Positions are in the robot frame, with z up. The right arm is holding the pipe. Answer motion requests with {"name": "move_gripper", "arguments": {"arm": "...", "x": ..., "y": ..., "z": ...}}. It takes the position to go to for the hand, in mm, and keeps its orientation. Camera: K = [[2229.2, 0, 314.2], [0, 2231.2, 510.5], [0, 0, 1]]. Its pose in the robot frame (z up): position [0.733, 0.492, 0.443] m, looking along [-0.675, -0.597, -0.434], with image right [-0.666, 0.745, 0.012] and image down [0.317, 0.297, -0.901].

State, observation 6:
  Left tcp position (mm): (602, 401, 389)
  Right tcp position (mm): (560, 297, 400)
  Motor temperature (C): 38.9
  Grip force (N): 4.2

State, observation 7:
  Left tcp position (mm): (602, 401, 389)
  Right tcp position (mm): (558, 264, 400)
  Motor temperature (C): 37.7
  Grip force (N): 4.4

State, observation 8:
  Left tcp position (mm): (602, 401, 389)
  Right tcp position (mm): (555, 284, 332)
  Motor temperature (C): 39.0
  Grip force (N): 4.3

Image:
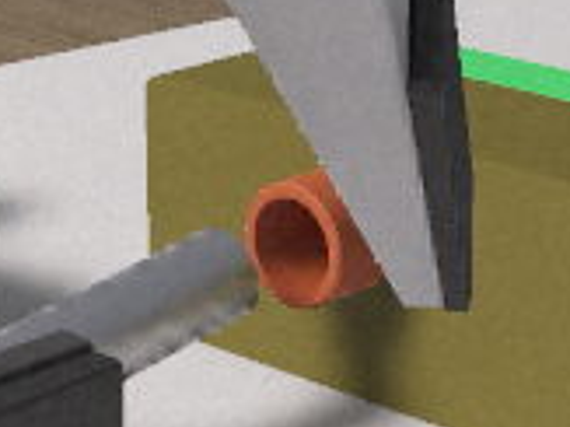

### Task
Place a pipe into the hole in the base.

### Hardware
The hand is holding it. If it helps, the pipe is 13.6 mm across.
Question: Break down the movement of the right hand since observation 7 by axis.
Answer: (-3, 20, -68)
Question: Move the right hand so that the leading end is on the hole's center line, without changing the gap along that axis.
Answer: {"name": "move_gripper", "arguments": {"arm": "right", "x": 555, "y": 288, "z": 334}}
